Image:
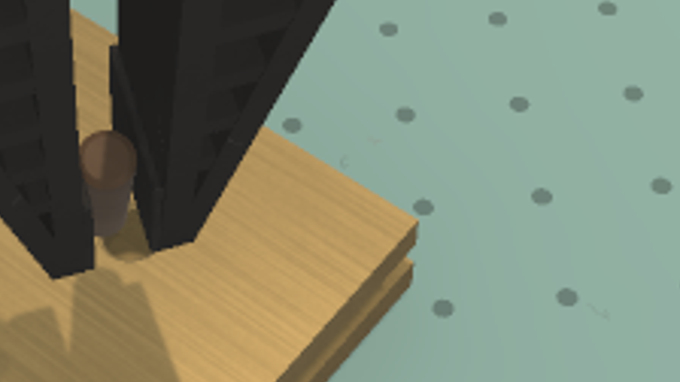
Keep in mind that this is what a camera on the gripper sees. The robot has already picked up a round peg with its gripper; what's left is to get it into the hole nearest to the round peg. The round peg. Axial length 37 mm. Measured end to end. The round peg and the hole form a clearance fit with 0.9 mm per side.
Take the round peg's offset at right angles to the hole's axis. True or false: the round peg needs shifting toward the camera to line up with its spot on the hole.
False
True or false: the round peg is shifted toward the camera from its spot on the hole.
True
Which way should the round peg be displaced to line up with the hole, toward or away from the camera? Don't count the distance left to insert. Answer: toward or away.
away
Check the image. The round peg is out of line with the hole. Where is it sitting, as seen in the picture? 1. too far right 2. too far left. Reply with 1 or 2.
2
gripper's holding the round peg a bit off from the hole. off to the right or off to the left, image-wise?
to the left
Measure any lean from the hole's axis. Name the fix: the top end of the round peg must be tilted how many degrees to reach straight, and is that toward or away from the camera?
26 degrees away from the camera
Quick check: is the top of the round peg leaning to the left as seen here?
No.
